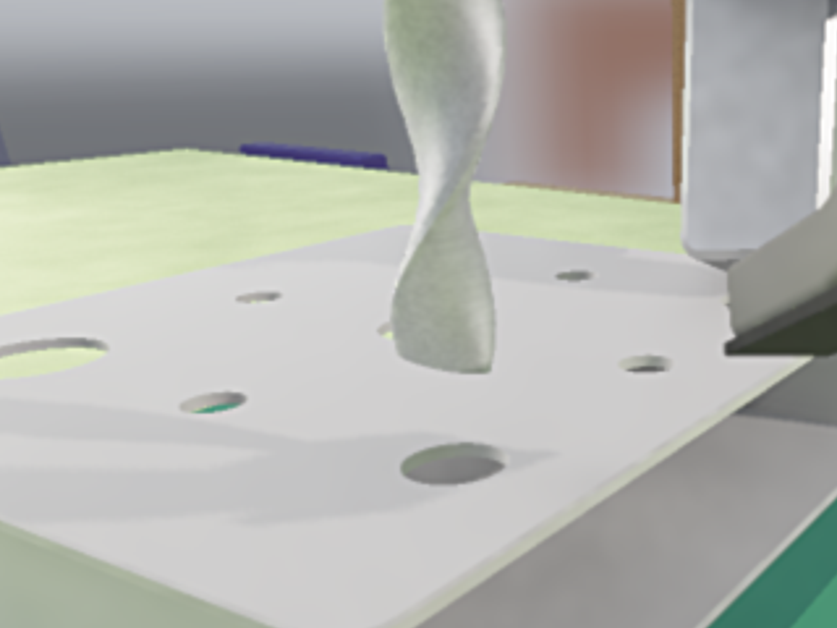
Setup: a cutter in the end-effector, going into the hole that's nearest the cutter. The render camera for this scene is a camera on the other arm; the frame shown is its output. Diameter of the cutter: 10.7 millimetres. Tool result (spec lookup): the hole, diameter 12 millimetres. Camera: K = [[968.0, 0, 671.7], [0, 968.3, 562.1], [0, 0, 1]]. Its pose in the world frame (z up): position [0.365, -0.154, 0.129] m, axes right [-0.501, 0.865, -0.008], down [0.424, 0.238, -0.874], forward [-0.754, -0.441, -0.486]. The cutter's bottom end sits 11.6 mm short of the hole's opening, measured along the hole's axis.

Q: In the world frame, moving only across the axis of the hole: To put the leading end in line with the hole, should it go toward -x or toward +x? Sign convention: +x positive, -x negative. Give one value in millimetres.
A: 0.0
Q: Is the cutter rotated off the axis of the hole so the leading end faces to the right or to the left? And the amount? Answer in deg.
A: Left, 7°
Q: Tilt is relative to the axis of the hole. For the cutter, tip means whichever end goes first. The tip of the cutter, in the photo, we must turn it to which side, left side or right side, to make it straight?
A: right
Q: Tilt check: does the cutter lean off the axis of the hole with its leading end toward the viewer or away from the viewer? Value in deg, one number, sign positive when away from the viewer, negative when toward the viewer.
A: 5
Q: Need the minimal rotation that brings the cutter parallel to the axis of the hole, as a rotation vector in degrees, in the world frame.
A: [8, 1, 0]
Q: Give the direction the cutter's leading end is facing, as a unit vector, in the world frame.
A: [0.03, -0.14, -0.99]
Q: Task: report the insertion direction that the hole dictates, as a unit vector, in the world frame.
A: [0.00, 0.00, -1.00]
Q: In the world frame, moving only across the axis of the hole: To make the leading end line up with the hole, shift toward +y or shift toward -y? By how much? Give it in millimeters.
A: -y, 0.3 mm
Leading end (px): (443, 361)
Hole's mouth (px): (454, 463)
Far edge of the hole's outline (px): (452, 443)
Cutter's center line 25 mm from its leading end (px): (445, 102)
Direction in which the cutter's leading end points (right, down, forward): [-0.13, 0.84, 0.53]
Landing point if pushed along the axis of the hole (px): (456, 463)
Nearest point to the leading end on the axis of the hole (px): (442, 361)
